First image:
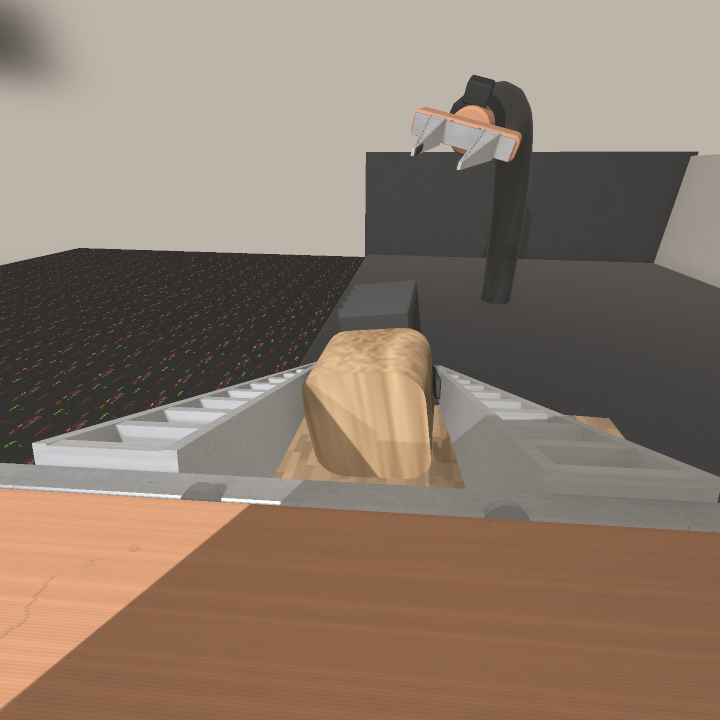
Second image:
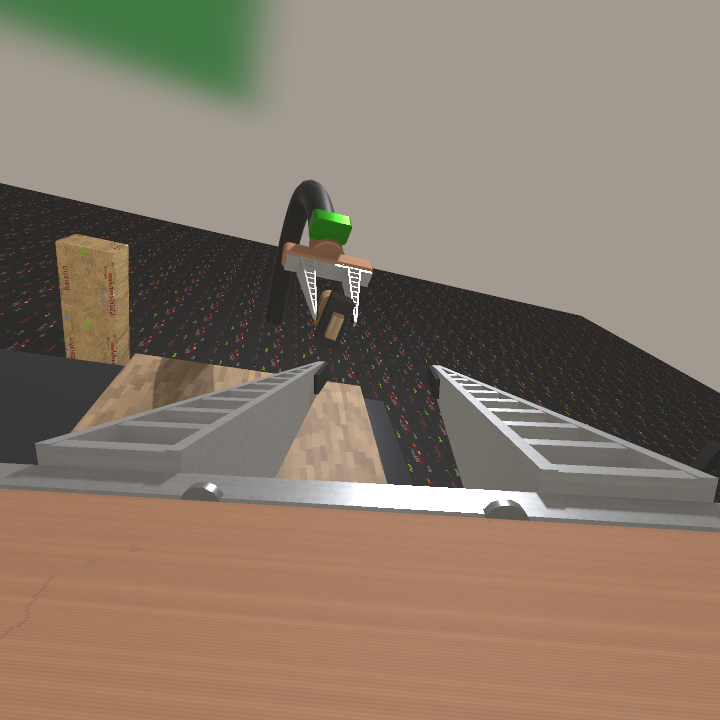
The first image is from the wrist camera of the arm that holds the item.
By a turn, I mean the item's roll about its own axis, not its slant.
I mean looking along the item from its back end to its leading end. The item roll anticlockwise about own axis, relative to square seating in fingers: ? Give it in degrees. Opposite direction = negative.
+8
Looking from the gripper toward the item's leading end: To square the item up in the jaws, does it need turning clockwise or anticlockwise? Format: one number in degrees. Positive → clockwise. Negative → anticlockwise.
+8
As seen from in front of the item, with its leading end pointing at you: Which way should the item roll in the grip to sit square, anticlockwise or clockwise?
Anticlockwise
